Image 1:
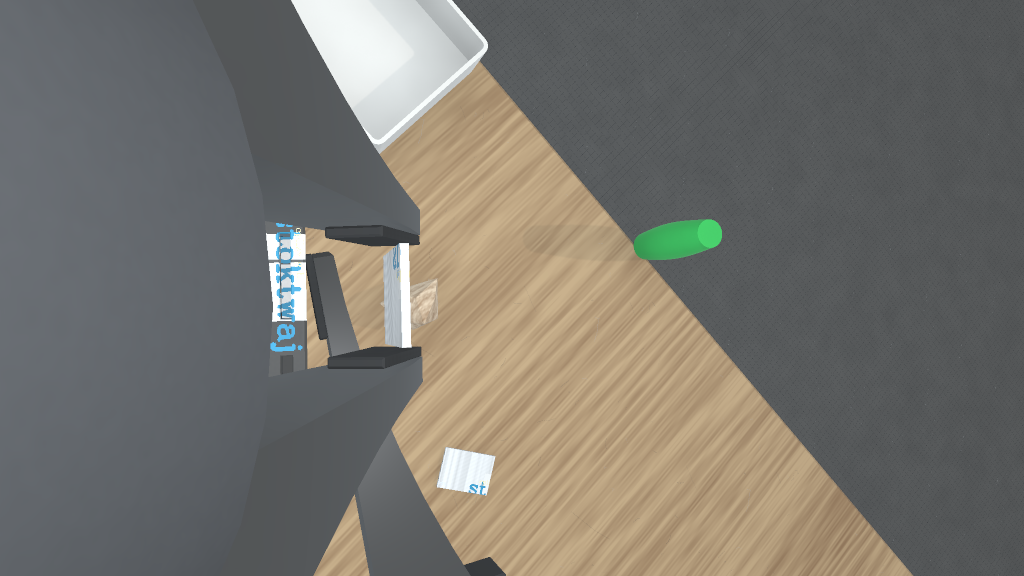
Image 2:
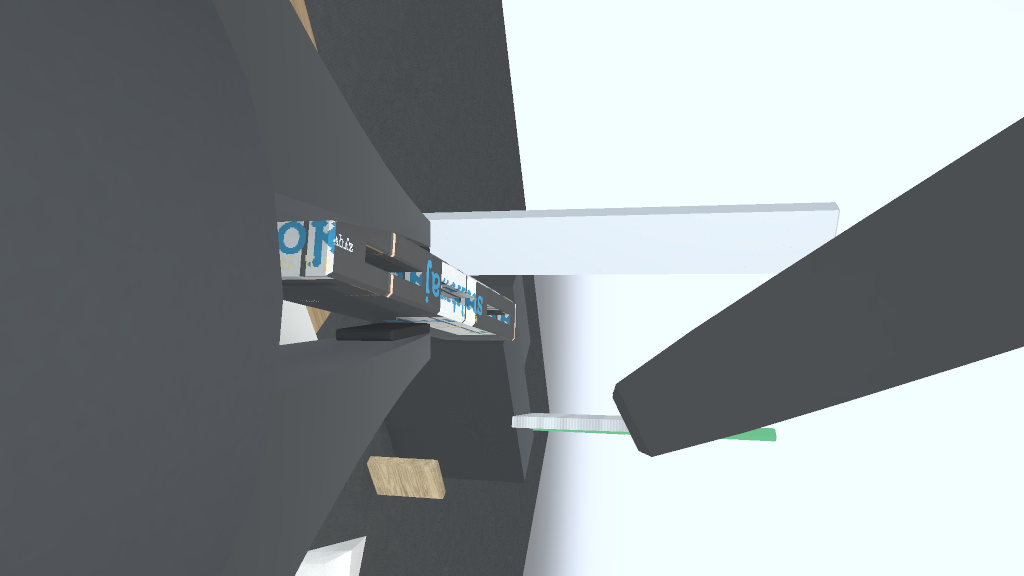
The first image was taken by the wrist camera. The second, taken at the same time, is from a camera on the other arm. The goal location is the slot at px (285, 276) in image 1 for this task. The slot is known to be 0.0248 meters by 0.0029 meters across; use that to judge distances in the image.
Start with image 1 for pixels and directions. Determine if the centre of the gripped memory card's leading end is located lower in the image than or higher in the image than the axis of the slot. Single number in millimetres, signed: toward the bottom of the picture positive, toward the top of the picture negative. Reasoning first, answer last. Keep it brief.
Leading end at (387, 300), slot at (285, 276)
Gap along the axis ≈ 17.1 mm
Pushed straight in, it lands at (380, 299)
Its miss has a component of 23.0 px toward the bottom of the picture
Scale that way ≈ 3.41 px/mm
Offset = 23.0 / 3.41 = 6.7 mm
Answer: 6.7
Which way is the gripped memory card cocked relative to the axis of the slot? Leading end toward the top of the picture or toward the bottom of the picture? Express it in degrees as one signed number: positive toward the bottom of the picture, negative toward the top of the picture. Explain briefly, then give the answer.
Leading end at (387, 300)
30 mm back along its center line: (404, 295)
If it were straight, that would be at (404, 300)
The difference has a component of 5.4 px toward the top of the picture
At about 4.32 px/mm, that's 5.4 / 4.32 = 1.2 mm
Its tail end leans asin(1.2 / 30) = 2° that way, so its leading end points toward the bottom of the picture
Answer: 2
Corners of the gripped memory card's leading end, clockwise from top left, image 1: (383, 256), (390, 256), (392, 343), (385, 343)
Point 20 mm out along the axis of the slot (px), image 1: (283, 274)
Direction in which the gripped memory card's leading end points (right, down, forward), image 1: [-0.31, 0.05, 0.95]
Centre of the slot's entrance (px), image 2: (460, 296)
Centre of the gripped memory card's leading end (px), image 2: (523, 419)
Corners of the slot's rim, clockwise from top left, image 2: (442, 280), (475, 297), (475, 309), (441, 294)
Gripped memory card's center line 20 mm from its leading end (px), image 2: (621, 422)
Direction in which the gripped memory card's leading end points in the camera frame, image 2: [-0.98, 0.01, 0.20]
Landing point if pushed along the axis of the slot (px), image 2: (444, 416)
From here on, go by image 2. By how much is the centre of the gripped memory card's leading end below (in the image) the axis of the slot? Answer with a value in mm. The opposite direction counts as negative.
26.5
